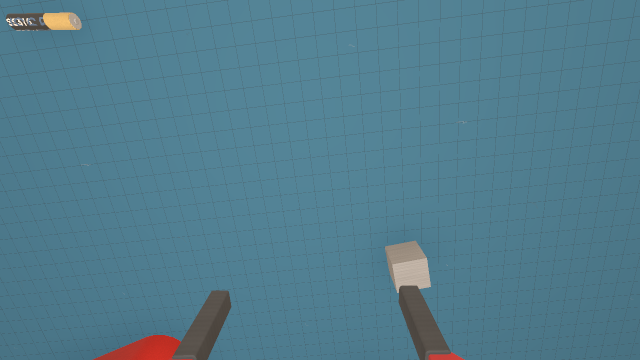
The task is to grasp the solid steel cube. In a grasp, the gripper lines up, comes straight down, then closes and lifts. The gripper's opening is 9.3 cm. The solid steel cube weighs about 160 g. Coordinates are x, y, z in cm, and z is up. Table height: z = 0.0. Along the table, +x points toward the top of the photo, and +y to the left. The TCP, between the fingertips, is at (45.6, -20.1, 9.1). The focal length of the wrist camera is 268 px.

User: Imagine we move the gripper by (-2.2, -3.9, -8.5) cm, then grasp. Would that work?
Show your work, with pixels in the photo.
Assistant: Open fingertips: (308, 251) and (415, 248)
Their height above the table: 0.6 cm
Way in: a finger hits the solid steel cube at (424, 257).
Answer: No

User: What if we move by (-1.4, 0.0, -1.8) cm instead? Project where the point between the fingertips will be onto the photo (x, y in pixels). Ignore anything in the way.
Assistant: (315, 295)

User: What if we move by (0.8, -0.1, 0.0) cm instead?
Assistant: (315, 284)

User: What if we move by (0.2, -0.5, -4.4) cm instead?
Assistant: (322, 251)

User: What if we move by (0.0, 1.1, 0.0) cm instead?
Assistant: (294, 296)
